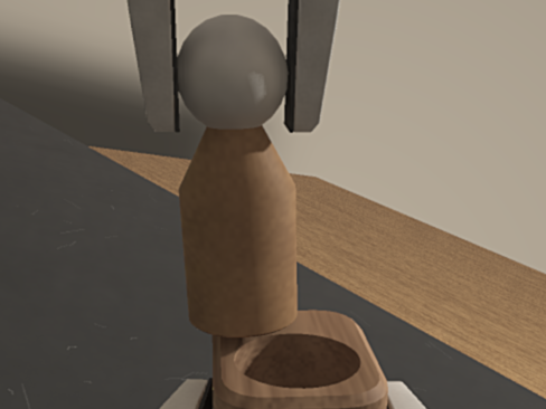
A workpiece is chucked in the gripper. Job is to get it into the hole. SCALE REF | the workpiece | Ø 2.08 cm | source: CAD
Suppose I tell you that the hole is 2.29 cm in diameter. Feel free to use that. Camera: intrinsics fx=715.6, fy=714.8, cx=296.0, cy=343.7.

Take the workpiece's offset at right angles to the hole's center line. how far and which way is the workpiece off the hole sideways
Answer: 10.2 mm left

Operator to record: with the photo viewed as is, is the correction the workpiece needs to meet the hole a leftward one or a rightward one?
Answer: Rightward

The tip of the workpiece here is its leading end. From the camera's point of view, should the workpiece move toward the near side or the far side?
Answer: Toward the near side.

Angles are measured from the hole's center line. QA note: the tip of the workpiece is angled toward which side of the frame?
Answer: Right
